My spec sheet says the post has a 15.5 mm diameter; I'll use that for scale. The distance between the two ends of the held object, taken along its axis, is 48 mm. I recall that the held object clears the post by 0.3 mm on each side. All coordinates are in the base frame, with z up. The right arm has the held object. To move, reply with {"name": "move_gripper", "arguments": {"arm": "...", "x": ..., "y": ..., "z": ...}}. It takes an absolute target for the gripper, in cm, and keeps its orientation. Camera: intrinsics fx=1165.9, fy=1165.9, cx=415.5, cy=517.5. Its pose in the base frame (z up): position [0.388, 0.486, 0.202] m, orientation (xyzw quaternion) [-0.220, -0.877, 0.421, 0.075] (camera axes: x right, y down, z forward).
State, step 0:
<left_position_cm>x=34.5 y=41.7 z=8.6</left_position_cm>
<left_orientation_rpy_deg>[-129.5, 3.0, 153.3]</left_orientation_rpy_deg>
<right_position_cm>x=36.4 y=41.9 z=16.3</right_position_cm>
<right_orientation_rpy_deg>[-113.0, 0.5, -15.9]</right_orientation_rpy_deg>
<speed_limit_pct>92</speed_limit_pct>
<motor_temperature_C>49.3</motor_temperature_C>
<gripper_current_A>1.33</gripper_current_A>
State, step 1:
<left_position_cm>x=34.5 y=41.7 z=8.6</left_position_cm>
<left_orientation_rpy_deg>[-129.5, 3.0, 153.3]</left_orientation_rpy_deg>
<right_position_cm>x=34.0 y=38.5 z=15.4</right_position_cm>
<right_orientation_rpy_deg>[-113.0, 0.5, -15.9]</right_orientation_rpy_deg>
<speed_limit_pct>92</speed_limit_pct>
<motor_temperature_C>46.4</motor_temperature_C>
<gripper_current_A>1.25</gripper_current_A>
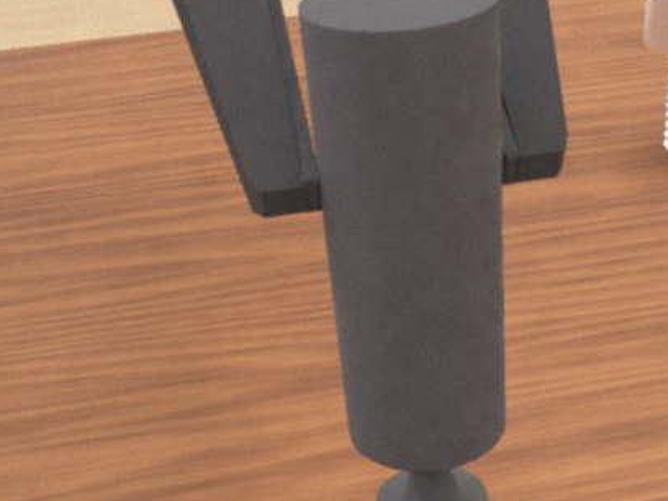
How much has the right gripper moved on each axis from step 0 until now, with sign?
x=-2.4 y=-3.4 z=-0.9

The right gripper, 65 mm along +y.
{"name": "move_gripper", "arguments": {"arm": "right", "x": 34.0, "y": 45.0, "z": 15.4}}
